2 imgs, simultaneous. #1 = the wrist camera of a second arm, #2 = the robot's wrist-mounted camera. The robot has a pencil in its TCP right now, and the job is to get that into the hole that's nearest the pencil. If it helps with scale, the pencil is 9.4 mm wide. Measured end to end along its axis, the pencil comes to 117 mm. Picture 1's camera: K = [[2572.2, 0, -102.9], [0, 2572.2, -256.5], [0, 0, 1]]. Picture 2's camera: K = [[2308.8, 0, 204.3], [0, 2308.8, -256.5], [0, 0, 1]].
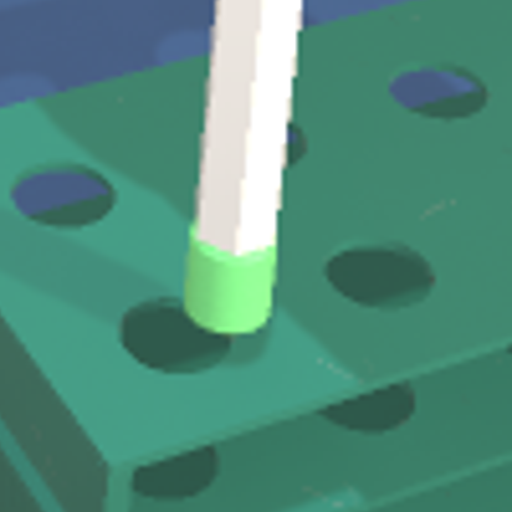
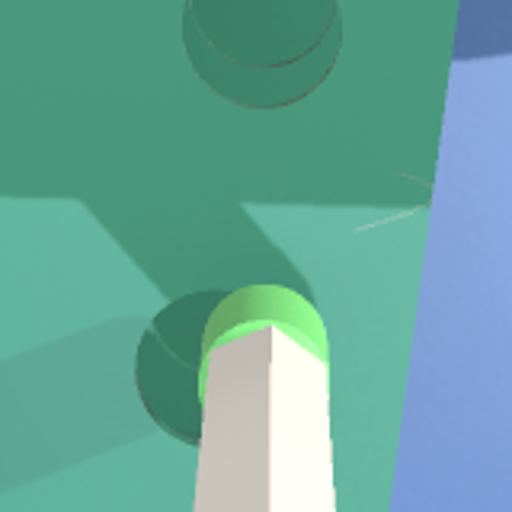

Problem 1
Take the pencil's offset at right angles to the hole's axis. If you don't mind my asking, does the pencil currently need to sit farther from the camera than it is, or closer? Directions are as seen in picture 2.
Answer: farther
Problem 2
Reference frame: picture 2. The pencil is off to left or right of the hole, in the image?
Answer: Right
